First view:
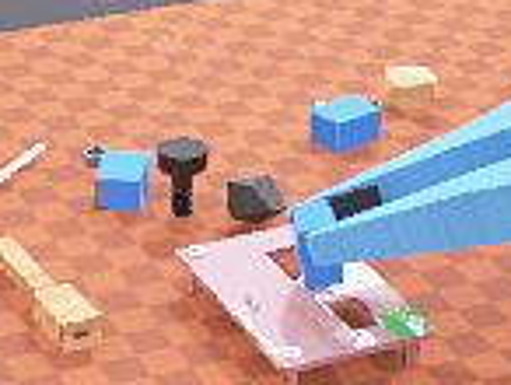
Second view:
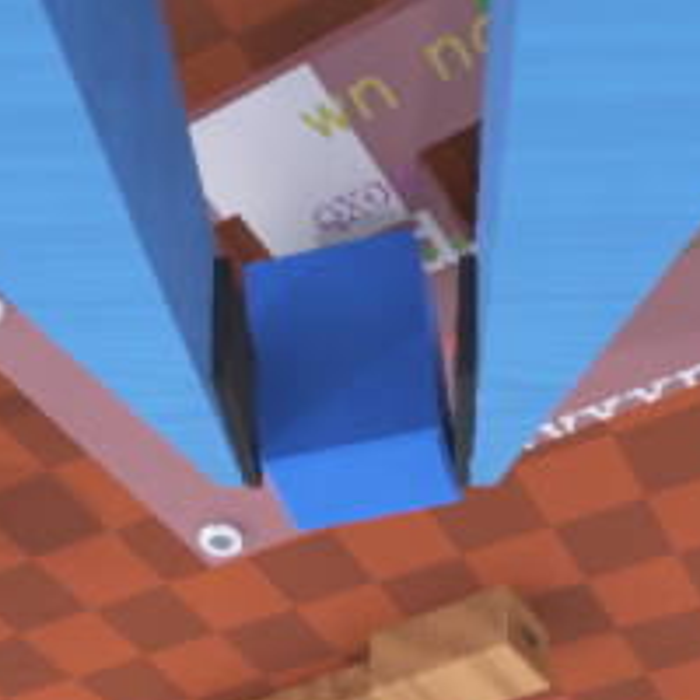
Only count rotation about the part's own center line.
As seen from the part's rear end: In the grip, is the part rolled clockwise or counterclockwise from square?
Counterclockwise

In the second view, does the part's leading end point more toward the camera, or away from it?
Away

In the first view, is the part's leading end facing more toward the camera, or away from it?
Away

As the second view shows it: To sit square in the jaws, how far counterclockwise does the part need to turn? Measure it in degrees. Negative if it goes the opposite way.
-10
